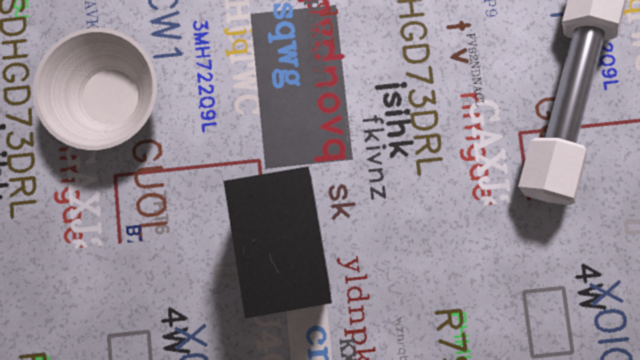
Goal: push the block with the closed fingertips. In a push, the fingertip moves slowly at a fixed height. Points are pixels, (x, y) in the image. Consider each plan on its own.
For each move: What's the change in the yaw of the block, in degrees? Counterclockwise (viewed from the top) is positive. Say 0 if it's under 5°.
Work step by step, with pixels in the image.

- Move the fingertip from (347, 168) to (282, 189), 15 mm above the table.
Center of mass: (282, 238)
Looking along the push, its line passes 39 mm right of the center of mass.
Pushing on the right turns it counterclockwise.
Answer: 21

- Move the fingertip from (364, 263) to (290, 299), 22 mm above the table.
Center of mass: (282, 238)
Looking along the push, its line passes 47 mm left of the center of mass.
Pushing on the left turns it clockwise.
Answer: -28
